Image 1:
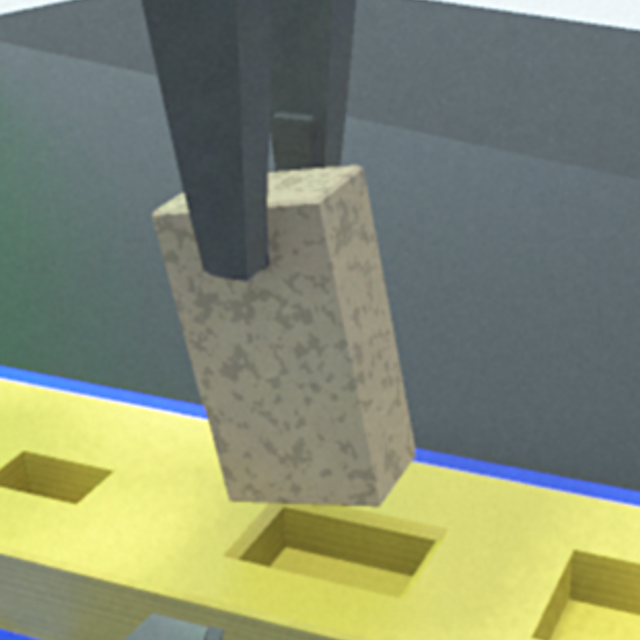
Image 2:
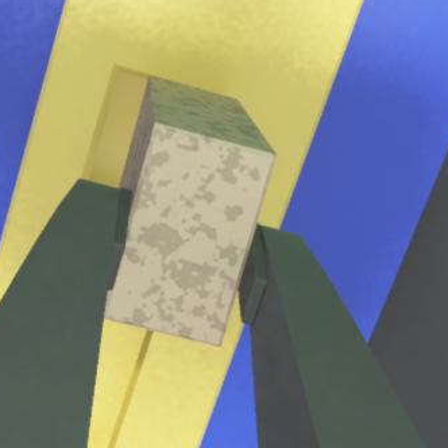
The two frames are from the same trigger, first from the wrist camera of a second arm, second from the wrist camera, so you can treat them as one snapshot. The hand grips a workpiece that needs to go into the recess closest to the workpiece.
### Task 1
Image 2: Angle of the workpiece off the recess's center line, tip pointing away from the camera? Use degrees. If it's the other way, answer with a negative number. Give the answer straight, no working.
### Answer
10
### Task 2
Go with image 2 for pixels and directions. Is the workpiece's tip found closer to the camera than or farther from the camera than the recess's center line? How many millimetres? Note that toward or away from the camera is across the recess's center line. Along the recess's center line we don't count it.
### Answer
closer, 3.9 mm
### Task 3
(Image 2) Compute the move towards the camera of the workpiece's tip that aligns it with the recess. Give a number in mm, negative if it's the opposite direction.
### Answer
-3.9
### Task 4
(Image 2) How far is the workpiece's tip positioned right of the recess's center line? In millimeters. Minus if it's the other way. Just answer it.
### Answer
6.5
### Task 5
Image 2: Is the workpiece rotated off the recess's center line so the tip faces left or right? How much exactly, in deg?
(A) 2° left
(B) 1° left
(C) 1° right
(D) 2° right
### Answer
A
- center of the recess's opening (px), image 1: (337, 542)
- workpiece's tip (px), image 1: (323, 481)
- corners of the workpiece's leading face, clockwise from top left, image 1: (273, 457), (412, 460), (379, 507), (234, 502)
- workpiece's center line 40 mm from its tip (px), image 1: (281, 293)
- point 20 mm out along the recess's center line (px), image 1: (335, 456)
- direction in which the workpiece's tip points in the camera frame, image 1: [0.18, 0.86, 0.47]
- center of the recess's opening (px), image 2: (144, 155)
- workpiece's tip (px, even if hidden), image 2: (173, 158)
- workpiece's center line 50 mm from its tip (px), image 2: (185, 220)
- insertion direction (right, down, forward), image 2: [0.00, -0.30, 0.95]
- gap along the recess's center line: 10.1 mm
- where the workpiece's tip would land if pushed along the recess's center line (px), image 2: (173, 141)
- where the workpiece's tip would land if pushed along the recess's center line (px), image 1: (325, 523)
